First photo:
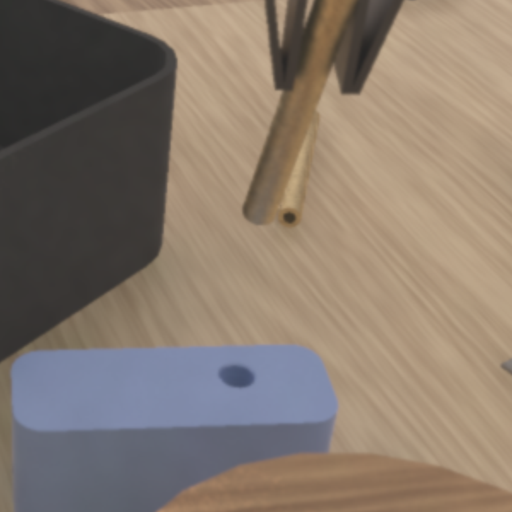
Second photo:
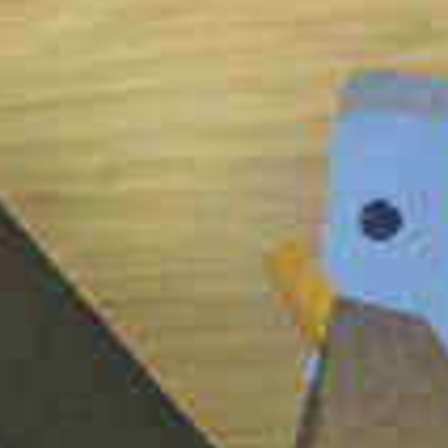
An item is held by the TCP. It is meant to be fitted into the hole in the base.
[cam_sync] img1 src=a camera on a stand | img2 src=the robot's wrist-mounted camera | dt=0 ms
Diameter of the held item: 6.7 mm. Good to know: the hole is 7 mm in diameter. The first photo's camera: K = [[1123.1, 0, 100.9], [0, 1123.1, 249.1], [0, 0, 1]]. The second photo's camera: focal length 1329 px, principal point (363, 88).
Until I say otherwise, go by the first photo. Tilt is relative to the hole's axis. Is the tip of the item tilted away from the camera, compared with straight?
Yes
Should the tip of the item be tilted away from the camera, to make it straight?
No
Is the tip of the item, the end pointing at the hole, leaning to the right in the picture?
No
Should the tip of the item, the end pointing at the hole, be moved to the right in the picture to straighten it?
Yes
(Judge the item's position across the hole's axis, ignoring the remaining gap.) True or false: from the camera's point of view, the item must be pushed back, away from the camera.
False
